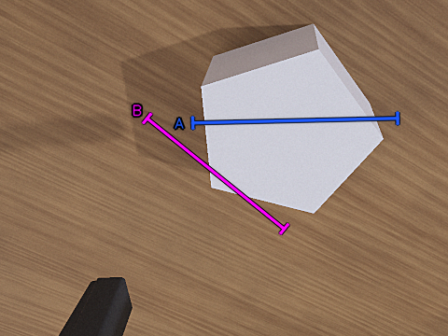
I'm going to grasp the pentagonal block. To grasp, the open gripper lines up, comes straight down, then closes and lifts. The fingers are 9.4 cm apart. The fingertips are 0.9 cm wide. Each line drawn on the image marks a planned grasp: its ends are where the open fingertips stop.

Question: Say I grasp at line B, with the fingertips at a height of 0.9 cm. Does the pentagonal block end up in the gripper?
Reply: No
